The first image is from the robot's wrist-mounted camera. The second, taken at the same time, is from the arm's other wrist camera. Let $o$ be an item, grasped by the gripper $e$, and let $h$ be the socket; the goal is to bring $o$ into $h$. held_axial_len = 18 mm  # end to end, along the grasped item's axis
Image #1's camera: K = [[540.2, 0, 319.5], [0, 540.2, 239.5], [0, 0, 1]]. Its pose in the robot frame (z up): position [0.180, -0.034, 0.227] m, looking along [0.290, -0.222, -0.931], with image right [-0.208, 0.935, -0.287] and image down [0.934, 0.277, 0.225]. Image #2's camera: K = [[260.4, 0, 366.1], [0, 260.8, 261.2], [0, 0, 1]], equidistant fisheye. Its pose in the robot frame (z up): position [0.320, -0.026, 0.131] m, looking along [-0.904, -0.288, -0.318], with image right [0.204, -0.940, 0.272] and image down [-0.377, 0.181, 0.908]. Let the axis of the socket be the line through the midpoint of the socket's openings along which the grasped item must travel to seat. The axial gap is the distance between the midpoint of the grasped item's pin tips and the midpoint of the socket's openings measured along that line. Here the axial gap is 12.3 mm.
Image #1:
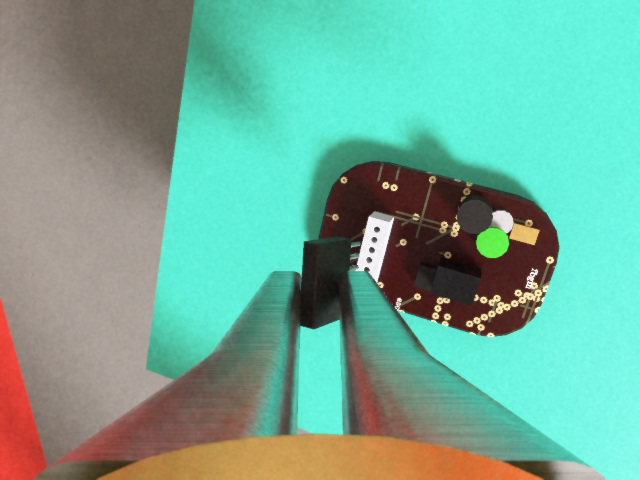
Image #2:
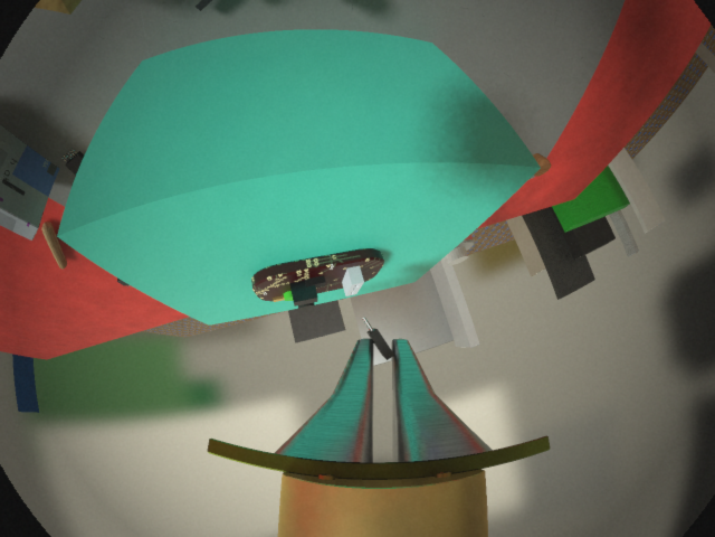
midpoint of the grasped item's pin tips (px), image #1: (356, 272)
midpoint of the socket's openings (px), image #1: (370, 255)
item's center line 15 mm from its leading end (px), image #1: (317, 283)
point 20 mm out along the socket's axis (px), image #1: (350, 280)
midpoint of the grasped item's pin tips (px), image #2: (363, 318)
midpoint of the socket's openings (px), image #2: (354, 289)
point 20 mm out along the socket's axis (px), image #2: (367, 336)
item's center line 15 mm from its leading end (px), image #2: (383, 349)
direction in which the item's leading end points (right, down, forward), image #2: [-0.54, -0.82, 0.17]
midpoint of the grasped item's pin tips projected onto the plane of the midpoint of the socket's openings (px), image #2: (355, 289)
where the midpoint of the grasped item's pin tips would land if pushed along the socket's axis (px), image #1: (368, 258)

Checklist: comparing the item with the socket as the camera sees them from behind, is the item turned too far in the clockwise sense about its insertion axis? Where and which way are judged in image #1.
No

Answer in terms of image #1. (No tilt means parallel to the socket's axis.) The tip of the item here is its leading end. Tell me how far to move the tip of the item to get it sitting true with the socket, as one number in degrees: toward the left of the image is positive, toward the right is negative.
17°

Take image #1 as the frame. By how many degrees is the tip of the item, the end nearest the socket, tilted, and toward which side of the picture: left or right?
17° to the right

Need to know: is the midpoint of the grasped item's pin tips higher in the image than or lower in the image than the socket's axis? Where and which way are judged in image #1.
lower

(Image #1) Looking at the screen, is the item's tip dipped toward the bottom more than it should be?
Yes

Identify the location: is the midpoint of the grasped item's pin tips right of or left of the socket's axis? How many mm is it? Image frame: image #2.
right, 0.5 mm
